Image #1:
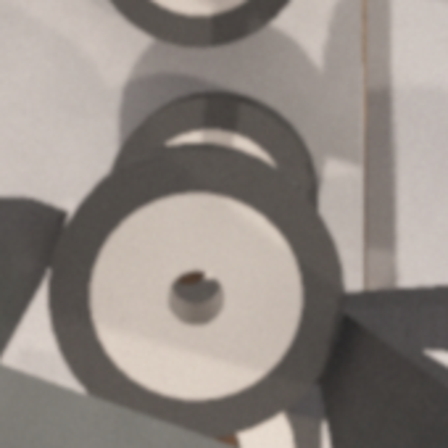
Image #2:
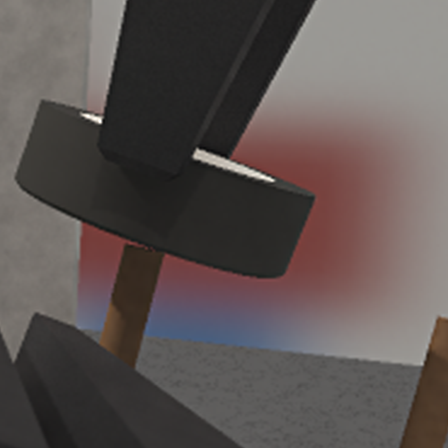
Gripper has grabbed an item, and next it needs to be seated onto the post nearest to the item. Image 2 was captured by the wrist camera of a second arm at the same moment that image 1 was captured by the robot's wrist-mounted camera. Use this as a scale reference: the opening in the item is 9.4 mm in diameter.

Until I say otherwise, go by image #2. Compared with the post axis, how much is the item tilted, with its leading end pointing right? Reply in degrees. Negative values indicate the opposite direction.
-5.9
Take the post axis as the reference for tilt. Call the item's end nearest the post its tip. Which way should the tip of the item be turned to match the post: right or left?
Right
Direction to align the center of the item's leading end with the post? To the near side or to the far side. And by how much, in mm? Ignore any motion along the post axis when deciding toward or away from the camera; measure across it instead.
Far side, 2 mm
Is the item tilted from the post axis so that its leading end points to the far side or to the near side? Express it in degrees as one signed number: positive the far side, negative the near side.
+5.0
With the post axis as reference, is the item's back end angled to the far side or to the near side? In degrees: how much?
Near side, 5.0°
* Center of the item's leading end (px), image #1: [195, 278]
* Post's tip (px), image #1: [187, 266]
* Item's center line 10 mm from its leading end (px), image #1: [196, 291]
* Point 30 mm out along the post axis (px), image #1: [165, 323]
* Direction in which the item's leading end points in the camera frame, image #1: [0.01, -0.17, 0.98]
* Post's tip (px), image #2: [144, 248]
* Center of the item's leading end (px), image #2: [146, 226]
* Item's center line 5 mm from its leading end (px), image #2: [157, 199]
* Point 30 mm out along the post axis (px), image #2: [188, 79]
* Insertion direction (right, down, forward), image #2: [-0.23, 0.97, 0.11]
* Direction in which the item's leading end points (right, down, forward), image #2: [-0.32, 0.93, 0.21]
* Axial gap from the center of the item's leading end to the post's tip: 4 mm
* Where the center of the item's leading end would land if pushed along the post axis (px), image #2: [141, 248]
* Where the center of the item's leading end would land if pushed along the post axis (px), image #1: [198, 271]
